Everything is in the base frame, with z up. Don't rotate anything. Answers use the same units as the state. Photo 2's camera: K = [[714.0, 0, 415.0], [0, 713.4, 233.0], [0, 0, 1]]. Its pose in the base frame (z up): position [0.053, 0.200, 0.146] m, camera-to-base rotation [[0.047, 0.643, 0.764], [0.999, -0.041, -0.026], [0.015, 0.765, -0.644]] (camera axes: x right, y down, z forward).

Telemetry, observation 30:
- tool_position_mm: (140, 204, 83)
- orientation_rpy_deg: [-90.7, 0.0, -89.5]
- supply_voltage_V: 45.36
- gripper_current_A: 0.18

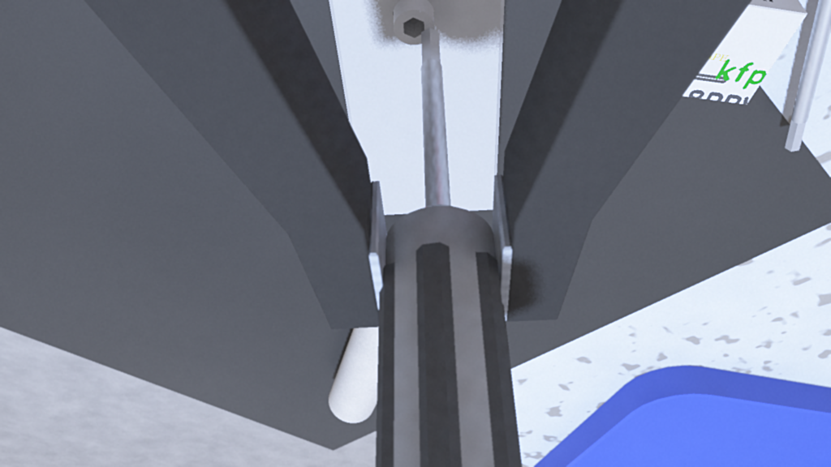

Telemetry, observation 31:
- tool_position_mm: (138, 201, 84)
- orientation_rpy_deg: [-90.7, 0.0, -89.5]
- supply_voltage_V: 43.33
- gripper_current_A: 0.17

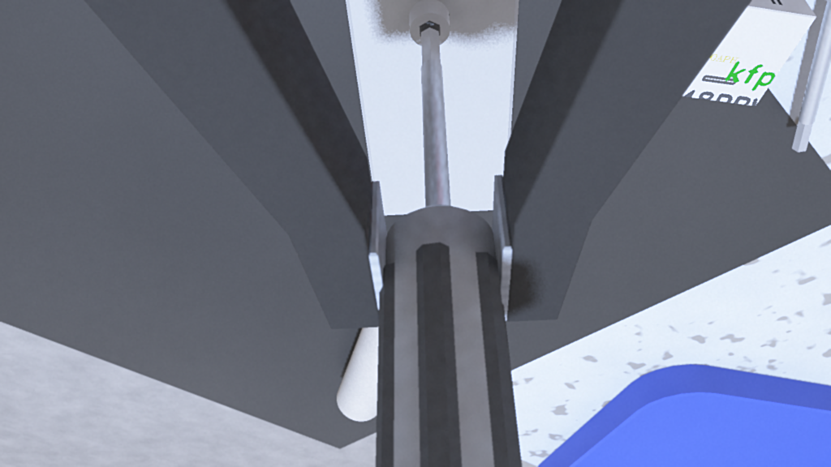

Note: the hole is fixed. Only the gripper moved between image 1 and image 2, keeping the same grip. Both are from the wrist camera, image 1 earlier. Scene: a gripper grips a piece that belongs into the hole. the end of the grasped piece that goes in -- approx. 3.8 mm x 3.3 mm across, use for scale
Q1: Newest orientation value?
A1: [-90.7, 0.0, -89.5]
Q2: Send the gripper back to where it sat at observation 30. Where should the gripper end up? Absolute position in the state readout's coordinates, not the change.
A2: (140, 204, 83)
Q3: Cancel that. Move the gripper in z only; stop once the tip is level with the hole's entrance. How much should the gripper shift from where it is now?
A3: (0, 0, -2)
